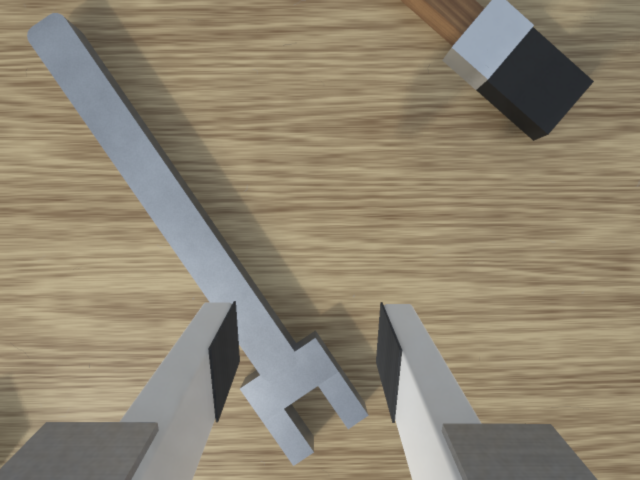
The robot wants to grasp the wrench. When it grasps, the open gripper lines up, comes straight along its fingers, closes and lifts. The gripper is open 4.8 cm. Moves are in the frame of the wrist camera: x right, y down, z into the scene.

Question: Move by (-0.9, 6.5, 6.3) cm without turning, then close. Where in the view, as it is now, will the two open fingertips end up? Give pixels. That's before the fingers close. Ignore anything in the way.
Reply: (251, 417) and (339, 417)

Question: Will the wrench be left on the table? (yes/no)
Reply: yes
